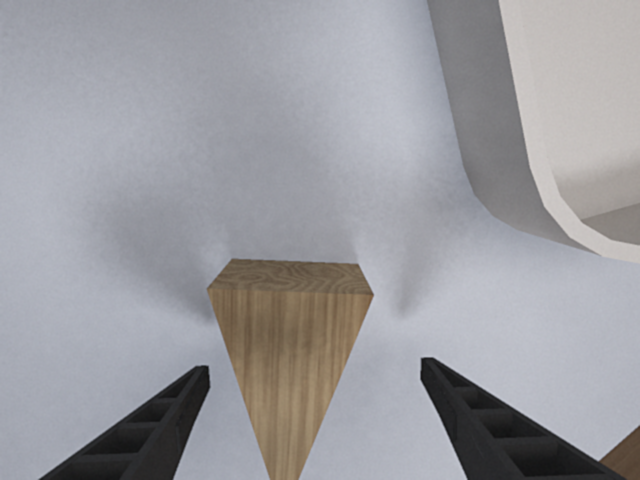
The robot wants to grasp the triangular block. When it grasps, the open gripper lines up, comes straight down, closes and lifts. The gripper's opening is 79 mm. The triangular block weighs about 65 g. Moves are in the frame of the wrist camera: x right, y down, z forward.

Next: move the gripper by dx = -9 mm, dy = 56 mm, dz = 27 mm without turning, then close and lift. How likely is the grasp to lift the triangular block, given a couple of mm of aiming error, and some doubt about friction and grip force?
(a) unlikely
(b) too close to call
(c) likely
a
